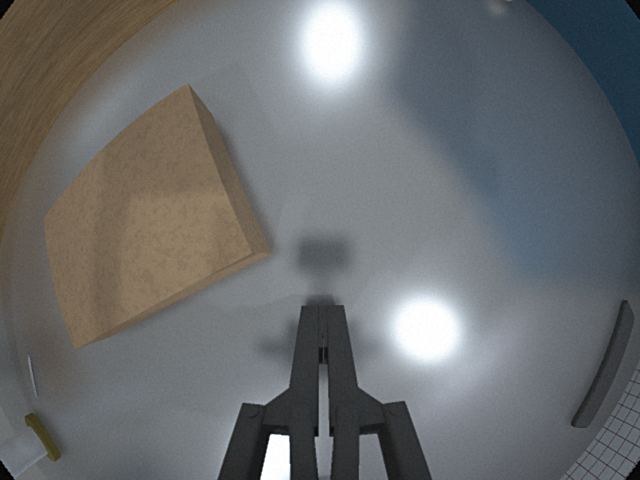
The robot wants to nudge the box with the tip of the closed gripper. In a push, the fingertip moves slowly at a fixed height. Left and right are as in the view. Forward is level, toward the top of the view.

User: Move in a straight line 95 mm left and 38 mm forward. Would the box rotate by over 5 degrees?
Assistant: Yes

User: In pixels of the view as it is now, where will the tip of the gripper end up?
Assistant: (149, 234)
